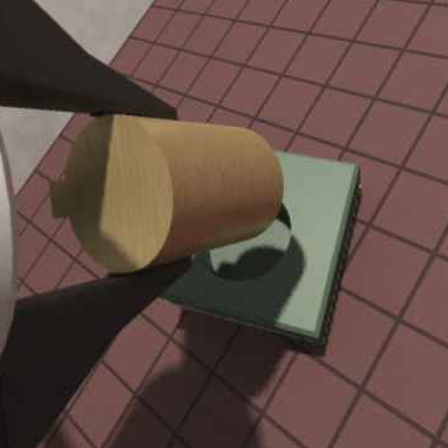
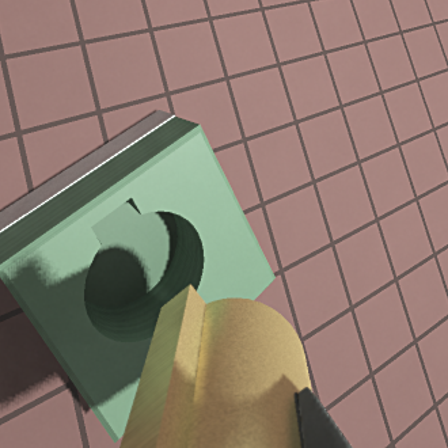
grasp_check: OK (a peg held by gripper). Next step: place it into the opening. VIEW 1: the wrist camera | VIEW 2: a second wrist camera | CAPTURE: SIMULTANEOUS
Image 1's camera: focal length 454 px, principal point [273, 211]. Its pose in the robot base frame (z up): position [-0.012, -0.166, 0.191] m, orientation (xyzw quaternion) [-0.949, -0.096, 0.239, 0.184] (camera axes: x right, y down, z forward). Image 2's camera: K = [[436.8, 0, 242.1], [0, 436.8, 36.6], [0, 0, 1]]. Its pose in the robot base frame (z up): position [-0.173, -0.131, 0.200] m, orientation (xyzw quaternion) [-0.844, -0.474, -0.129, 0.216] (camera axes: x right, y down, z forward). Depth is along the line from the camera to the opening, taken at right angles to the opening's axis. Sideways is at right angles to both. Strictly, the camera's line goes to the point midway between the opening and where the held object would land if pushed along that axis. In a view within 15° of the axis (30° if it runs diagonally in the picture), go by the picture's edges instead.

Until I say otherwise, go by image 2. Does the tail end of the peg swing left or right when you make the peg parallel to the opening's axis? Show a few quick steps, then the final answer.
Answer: Leading end at [235, 368]
20 mm back along its center line: [233, 438]
If it were straight, that would be at [281, 424]
The difference has a component of 48.2 px left
At about 5.33 px/mm, that's 48.2 / 5.33 = 9.0 mm
Its tail end leans asin(9.0 / 20) = 27° that way, so its leading end points right
Answer: Right

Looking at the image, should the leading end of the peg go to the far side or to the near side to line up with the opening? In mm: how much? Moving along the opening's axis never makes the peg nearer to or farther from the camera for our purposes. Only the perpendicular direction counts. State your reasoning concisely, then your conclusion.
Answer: Image 2: leading end at [235, 368], opening at [148, 275]
Image 1: leading end at [234, 184], opening at [241, 231]
Let g be the gap along the axis, d the offset away from image 2's camera, and s the offset to the right in image 2
s ≈ 1.8 mm
In image 2 it looks 32.8 mm out along the axis: 0.56 g + 0.83 d - 0.01 s = 32.8
In image 1 it looks 13.7 mm out along the axis: 0.4 g - 0.65 d + 0.65 s = 13.7
Solving: g = 45.6 mm, d = 8.8 mm
Answer: 8.8 mm to the near side

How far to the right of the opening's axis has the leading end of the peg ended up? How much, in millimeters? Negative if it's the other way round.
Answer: 1.8

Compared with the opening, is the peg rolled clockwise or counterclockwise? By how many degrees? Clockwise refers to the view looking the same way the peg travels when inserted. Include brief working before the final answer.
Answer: Across its leading end, its midline runs from [180, 413] to [290, 324]
Matched to the opening, that would run from [172, 401] to [297, 336]
So it's rolled about 11° counterclockwise
Answer: 11 degrees counterclockwise
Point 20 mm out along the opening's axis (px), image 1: [228, 214]
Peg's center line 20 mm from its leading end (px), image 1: [194, 188]
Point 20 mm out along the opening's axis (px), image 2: [172, 304]
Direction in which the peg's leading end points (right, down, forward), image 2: [0.00, 0.00, 1.00]
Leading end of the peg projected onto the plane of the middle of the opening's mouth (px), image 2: [166, 287]
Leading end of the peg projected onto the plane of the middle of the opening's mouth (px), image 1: [262, 229]
